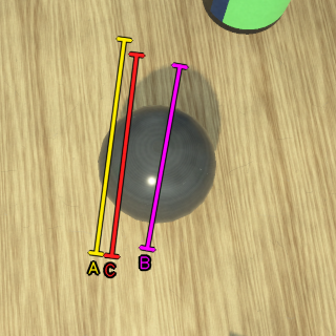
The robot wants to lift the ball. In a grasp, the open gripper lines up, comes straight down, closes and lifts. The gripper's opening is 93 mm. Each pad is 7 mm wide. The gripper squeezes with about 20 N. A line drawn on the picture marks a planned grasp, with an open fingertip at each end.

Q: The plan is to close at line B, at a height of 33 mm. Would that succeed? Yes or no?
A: Yes
